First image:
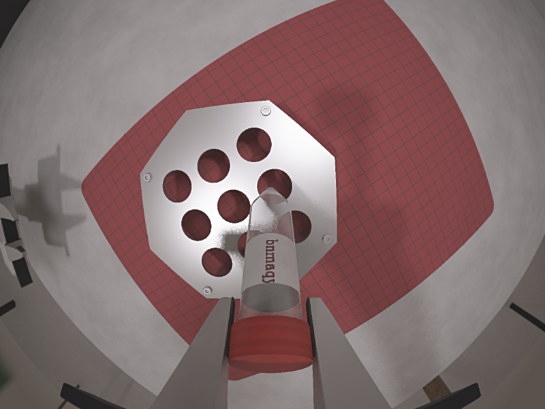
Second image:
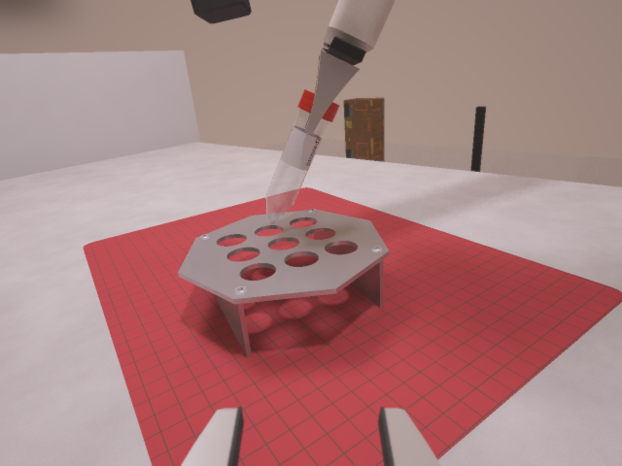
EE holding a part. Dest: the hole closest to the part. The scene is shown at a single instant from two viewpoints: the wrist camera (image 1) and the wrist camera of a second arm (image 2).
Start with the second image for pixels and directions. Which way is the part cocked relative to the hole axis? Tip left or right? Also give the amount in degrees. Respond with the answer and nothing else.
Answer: Left, 28 degrees
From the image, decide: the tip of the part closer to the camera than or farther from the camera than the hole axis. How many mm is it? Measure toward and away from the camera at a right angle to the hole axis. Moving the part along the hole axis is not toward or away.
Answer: Closer, 3 mm
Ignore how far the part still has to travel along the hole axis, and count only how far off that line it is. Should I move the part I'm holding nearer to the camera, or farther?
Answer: I should move it farther.
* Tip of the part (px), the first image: (270, 190)
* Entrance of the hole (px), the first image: (274, 186)
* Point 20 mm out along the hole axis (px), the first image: (274, 188)
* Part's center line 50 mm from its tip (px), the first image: (270, 252)
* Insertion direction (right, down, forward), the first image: [0.02, -0.13, 0.99]
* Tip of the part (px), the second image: (270, 222)
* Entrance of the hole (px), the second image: (268, 230)
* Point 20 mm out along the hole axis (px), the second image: (265, 206)
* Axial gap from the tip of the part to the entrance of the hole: 8 mm
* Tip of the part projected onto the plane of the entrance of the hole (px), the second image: (271, 231)
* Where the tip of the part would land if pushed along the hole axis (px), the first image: (270, 189)
